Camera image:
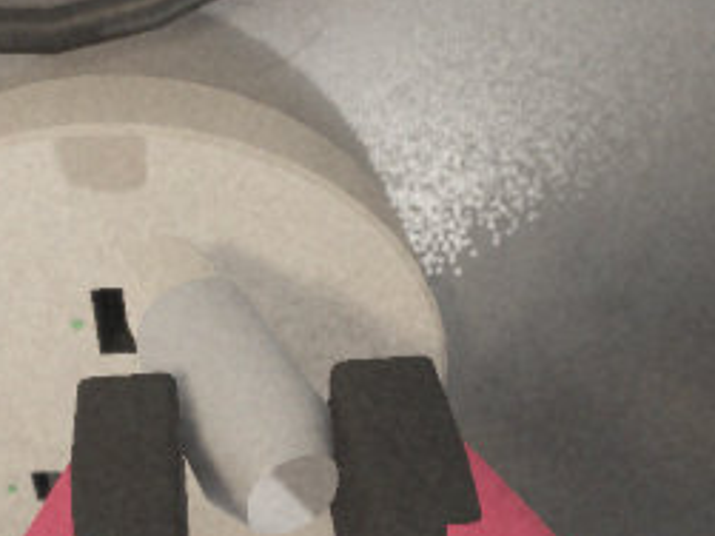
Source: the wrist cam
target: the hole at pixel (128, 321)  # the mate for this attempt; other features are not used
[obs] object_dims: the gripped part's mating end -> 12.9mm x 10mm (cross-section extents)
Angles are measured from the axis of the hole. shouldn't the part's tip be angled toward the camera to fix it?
yes

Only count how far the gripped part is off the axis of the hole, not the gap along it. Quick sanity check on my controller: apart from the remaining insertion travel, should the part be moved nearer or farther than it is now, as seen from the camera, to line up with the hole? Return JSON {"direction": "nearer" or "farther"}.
{"direction": "farther"}

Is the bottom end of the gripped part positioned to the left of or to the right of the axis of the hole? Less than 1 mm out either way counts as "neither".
Right

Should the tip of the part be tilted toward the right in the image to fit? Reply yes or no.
yes

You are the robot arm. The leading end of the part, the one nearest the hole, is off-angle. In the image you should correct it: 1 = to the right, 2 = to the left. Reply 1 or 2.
1
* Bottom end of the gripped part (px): [157, 276]
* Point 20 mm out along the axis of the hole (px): [126, 412]
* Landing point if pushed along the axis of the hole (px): [157, 222]
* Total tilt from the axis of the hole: 19 degrees
